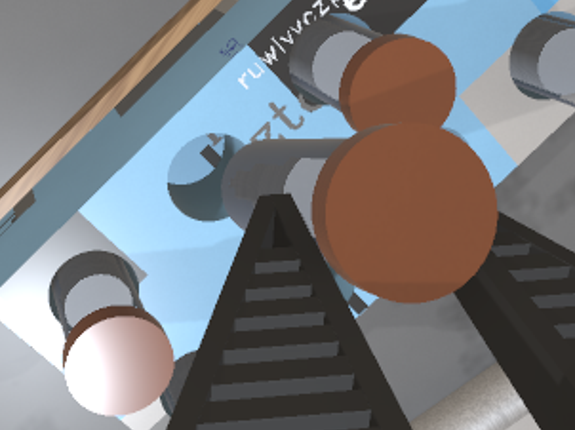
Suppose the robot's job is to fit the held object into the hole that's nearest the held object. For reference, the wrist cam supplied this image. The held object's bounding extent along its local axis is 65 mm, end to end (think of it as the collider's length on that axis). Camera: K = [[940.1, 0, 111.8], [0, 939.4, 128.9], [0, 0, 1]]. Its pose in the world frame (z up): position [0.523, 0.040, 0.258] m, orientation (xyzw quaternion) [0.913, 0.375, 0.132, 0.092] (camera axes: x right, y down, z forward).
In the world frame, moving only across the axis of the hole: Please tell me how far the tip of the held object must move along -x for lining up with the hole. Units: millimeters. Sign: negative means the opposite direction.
-9

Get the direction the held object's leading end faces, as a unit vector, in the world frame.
[0.23, -0.16, -0.96]

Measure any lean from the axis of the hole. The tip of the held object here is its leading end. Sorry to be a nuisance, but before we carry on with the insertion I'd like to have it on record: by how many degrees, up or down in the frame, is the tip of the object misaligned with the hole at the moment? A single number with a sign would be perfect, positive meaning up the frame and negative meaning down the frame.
-16°

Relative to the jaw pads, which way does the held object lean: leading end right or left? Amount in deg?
3° left

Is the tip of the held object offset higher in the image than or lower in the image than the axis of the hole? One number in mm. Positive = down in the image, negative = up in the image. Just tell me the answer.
-12

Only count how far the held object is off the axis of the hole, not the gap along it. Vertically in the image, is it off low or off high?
High

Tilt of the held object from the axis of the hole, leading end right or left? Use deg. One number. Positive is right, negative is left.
2

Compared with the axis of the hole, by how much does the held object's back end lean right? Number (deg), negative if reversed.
-2

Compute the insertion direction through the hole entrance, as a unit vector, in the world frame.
[0.00, 0.00, -1.00]

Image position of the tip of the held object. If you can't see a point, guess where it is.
(268, 188)

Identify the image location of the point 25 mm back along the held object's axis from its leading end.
(310, 195)

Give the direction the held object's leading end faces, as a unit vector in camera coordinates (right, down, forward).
[-0.12, 0.01, 0.99]

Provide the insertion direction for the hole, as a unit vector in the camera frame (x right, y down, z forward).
[-0.17, -0.27, 0.95]

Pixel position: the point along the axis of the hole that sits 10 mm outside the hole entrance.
(224, 191)

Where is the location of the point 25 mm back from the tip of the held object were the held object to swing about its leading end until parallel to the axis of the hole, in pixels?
(315, 235)

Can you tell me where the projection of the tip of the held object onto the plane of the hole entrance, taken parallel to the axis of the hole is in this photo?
(209, 130)

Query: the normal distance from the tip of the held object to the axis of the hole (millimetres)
12
